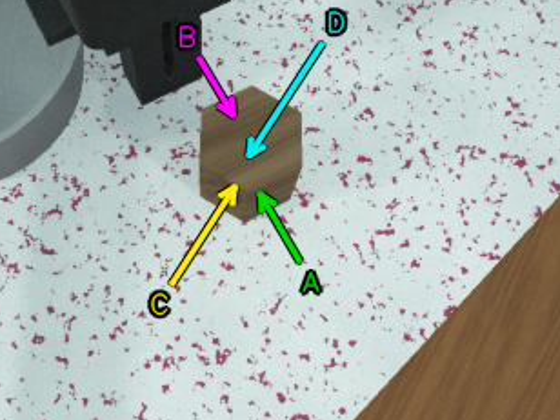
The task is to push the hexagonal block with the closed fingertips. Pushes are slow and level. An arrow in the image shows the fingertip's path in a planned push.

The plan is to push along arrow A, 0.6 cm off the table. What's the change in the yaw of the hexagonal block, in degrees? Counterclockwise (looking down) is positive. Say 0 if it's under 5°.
0
